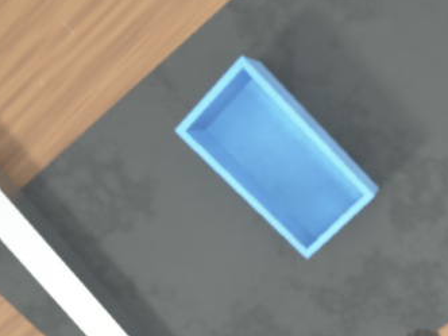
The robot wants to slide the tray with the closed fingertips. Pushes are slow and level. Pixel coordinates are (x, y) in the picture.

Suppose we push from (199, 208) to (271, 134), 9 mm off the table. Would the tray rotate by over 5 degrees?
Yes.
